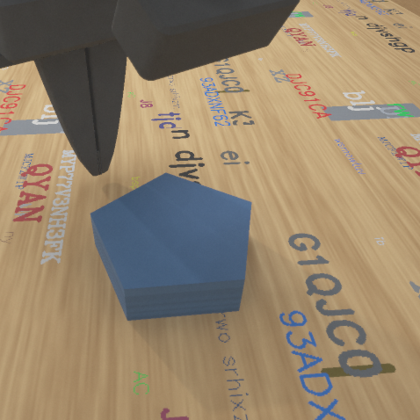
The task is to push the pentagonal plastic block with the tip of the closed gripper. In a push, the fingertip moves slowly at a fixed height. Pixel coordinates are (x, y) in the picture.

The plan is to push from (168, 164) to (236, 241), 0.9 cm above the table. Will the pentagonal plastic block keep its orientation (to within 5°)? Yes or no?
No
